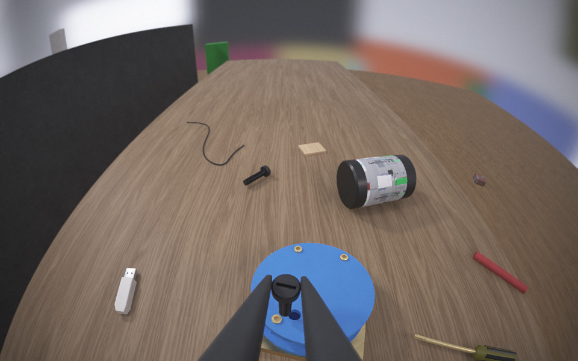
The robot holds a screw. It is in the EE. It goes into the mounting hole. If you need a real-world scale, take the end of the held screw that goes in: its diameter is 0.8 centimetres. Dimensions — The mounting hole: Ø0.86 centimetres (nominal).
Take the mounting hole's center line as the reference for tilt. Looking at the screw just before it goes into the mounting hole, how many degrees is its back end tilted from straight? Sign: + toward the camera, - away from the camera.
+8°
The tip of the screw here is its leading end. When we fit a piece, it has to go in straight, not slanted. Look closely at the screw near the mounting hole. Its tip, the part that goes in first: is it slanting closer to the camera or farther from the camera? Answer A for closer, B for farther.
B
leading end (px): x=284, y=311
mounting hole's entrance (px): x=294, y=314
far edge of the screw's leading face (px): x=285, y=306
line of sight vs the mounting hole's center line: 27°
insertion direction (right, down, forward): [-0.04, 0.86, 0.51]
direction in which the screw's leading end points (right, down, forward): [-0.03, 0.78, 0.63]
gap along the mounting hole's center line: 7.7 mm
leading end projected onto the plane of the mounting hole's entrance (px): x=284, y=316
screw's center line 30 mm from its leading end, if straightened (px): x=286, y=286
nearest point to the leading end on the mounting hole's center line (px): x=295, y=309
